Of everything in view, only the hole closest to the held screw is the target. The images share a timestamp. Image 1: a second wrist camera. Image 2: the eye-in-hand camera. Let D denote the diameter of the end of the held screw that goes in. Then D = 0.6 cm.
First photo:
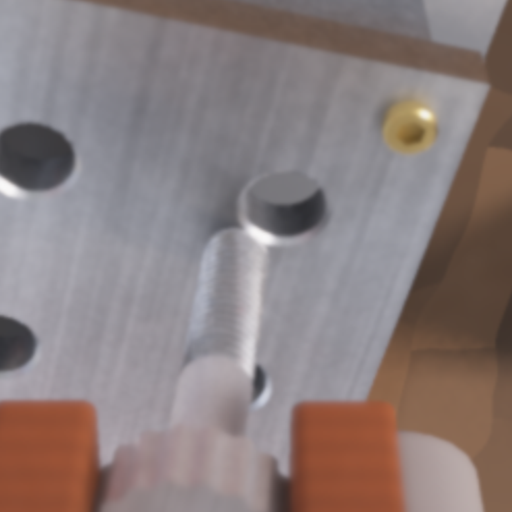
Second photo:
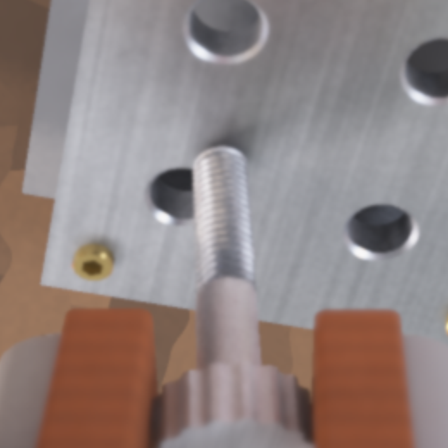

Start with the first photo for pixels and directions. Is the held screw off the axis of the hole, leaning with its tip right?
yes
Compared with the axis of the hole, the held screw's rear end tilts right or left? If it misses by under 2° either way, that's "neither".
left
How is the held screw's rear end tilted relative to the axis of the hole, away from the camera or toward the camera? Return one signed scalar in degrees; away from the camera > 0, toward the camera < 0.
-5
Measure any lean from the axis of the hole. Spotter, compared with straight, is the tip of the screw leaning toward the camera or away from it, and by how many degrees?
Away from the camera, 5°
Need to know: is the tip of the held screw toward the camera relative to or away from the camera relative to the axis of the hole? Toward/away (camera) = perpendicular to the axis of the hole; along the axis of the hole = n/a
away
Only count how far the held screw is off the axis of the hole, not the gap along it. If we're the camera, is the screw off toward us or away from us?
away from us
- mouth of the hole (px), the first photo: [284, 208]
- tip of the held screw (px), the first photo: [236, 254]
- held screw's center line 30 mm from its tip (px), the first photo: [196, 501]
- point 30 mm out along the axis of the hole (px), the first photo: [290, 477]
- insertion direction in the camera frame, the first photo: [-0.02, -0.52, 0.86]
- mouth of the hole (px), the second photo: [183, 197]
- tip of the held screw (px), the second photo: [220, 165]
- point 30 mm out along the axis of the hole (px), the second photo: [155, 425]
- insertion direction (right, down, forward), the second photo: [-0.02, -0.52, 0.86]
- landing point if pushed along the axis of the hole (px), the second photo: [220, 162]
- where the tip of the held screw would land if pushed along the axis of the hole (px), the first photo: [236, 250]
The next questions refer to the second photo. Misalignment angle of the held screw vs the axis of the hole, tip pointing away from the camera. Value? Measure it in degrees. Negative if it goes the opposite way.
-5
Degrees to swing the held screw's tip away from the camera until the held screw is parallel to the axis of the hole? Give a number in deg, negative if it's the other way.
+5
